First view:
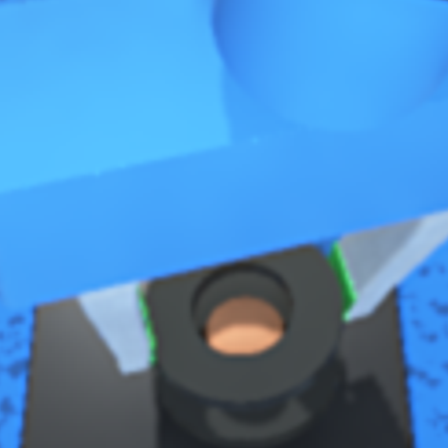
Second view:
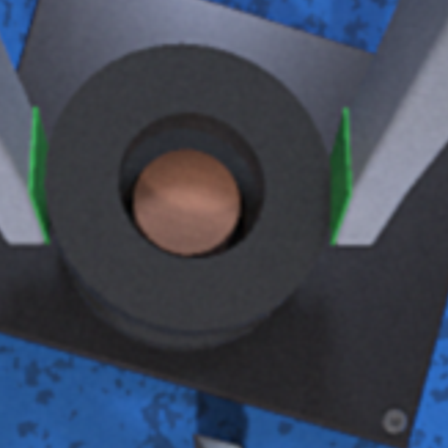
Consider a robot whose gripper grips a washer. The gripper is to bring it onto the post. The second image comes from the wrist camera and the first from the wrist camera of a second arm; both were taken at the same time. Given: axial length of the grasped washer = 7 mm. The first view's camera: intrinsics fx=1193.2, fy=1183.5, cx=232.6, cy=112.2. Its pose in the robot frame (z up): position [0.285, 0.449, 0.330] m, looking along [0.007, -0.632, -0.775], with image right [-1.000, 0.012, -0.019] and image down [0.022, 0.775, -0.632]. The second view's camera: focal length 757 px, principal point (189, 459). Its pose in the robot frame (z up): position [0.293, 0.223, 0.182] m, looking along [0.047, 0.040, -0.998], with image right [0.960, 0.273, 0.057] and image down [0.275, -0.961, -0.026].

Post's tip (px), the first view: (245, 330)
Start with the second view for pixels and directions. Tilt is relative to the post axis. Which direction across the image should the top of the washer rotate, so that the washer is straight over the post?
Left
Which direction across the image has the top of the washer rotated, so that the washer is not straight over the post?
Right
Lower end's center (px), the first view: (243, 317)
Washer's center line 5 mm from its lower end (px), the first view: (242, 309)
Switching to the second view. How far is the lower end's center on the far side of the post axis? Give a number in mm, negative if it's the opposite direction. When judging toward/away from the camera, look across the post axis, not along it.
-1.3
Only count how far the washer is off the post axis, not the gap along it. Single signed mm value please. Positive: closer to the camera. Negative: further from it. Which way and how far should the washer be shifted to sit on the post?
-1.3
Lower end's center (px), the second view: (188, 198)
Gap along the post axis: 5.3 mm
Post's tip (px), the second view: (186, 201)
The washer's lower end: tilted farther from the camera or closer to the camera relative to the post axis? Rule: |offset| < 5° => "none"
none
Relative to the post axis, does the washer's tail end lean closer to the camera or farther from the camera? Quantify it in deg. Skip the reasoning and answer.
Farther, 2°
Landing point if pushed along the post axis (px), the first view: (243, 326)
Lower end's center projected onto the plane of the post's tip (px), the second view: (186, 208)
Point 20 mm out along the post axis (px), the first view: (244, 295)
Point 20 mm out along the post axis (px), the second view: (192, 161)
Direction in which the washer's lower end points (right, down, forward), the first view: [0.08, 0.59, 0.80]
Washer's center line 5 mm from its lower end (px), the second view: (191, 188)
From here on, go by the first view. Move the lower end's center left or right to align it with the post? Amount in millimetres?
Right, 0.3 mm
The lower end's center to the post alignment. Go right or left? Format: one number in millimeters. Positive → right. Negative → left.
0.3
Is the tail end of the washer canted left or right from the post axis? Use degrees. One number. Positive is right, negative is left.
-4
